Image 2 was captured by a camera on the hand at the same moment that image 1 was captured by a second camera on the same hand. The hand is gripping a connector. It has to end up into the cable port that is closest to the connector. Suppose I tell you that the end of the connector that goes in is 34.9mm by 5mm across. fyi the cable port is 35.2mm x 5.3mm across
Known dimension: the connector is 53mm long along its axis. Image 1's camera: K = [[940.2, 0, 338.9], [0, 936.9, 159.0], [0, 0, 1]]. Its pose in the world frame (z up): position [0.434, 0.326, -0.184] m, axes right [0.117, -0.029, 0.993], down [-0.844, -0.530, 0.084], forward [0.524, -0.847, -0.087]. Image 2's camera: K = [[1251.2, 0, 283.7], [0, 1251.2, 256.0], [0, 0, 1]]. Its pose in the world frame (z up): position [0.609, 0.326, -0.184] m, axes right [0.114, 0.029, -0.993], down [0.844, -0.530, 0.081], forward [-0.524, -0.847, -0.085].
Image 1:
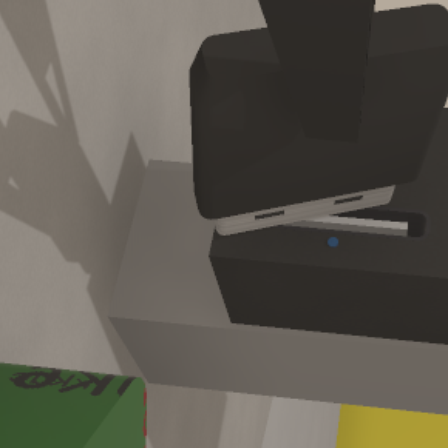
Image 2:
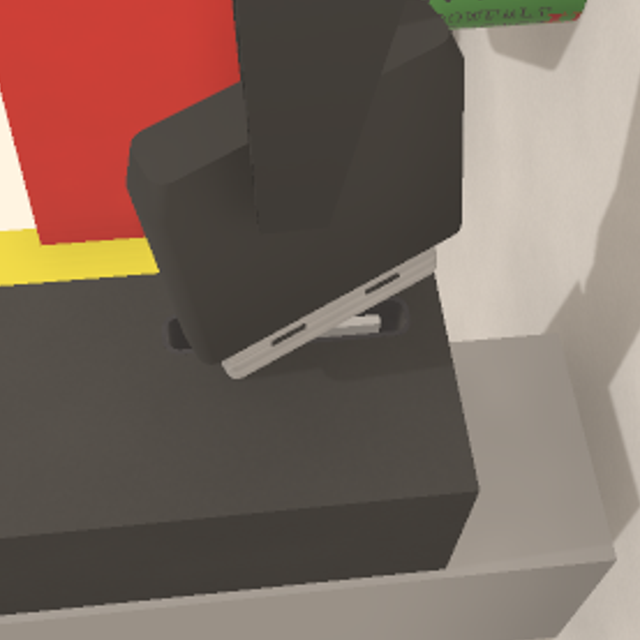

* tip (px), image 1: (303, 208)
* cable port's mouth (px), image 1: (336, 217)
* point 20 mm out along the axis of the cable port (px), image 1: (332, 164)
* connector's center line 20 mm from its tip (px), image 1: (313, 155)
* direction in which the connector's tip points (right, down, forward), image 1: [-0.11, 0.51, 0.85]
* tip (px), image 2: (330, 312)
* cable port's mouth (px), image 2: (286, 324)
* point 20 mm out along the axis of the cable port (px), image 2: (291, 252)
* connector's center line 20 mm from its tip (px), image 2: (317, 241)
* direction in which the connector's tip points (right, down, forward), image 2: [0.11, 0.51, 0.85]
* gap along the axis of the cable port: 2.5 mm
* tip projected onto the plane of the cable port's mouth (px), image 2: (328, 321)
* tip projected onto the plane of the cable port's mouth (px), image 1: (304, 214)
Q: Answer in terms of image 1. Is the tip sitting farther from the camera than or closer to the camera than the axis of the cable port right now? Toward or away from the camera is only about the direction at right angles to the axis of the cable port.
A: farther
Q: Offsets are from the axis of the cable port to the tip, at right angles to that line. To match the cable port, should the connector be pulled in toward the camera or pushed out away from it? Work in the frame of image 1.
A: Pulled in
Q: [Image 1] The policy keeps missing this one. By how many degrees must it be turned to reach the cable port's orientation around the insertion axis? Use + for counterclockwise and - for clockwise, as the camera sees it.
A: -22°
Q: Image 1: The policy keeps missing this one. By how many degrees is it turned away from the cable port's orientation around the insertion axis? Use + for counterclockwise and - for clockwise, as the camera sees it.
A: 22°
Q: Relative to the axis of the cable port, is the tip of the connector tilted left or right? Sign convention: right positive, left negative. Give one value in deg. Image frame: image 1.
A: -8
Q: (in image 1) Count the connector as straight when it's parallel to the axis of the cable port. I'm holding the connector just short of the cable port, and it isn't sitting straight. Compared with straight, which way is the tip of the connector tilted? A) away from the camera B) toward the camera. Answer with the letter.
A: A
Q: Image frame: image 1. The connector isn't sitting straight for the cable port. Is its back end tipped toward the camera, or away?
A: Toward
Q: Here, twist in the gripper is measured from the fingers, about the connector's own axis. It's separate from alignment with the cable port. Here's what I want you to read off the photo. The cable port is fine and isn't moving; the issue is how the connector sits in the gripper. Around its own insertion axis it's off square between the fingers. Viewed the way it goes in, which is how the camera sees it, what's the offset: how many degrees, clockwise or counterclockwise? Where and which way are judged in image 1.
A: 22 degrees counterclockwise
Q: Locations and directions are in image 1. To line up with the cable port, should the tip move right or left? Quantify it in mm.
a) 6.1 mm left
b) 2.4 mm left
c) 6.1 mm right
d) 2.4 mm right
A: c
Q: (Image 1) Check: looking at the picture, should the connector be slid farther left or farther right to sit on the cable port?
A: Farther right
